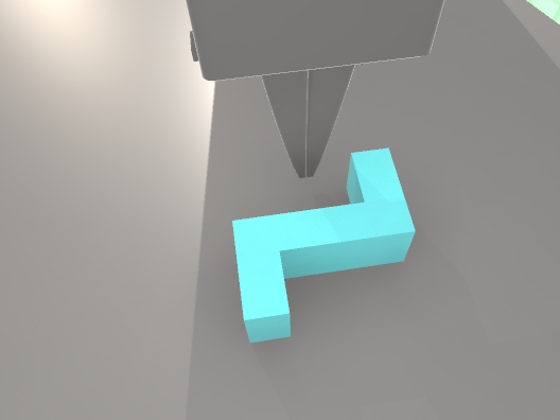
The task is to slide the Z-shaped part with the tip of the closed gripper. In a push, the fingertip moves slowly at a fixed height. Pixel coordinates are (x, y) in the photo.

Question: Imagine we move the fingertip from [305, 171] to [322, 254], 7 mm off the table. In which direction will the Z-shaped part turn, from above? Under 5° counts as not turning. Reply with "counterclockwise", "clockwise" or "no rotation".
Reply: no rotation
